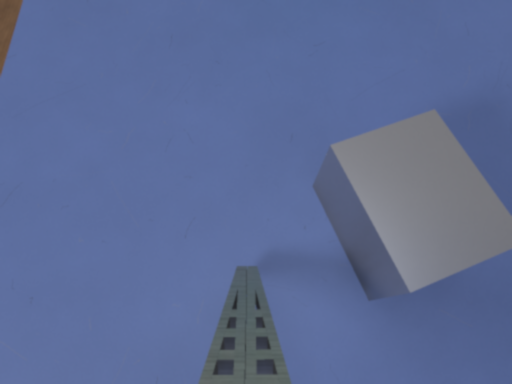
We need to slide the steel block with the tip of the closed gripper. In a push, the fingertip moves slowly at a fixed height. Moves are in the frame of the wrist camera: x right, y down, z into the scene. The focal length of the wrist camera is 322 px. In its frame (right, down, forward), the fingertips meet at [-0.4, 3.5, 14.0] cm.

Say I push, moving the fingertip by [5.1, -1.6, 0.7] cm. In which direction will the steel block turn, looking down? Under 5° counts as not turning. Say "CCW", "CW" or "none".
none
